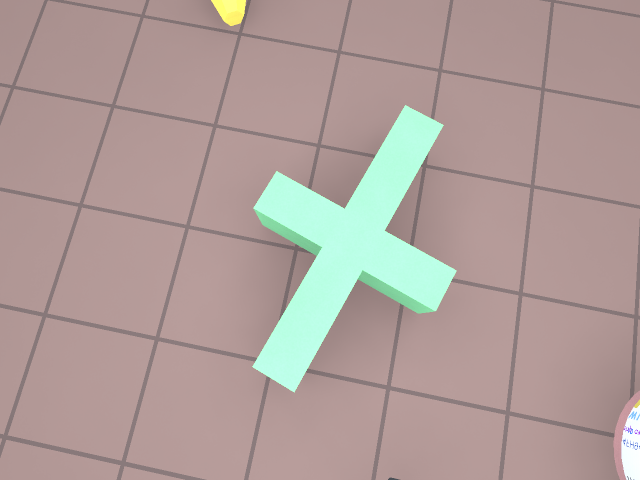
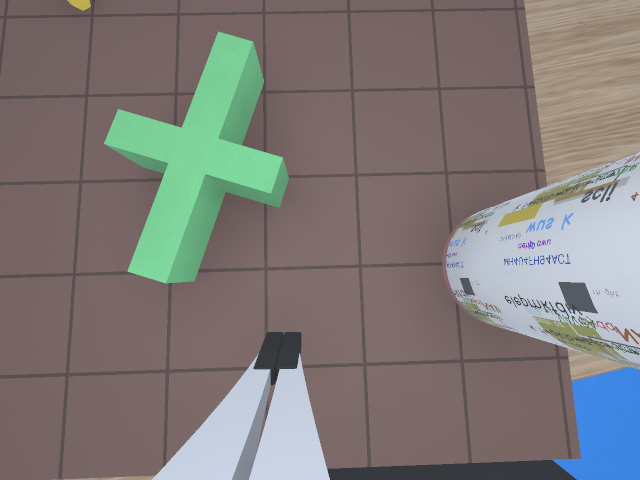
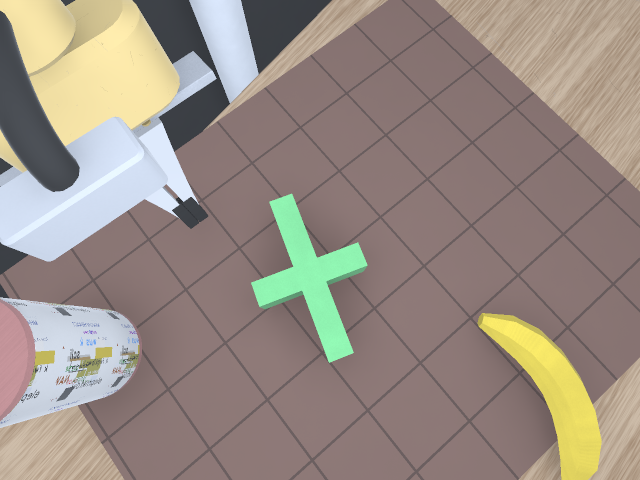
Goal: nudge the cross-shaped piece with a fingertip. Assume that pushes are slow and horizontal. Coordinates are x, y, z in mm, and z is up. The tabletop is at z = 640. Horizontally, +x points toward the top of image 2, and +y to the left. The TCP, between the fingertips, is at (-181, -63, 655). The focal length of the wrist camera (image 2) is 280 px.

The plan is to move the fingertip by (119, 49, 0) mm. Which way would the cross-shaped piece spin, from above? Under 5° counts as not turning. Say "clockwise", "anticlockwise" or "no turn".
anticlockwise
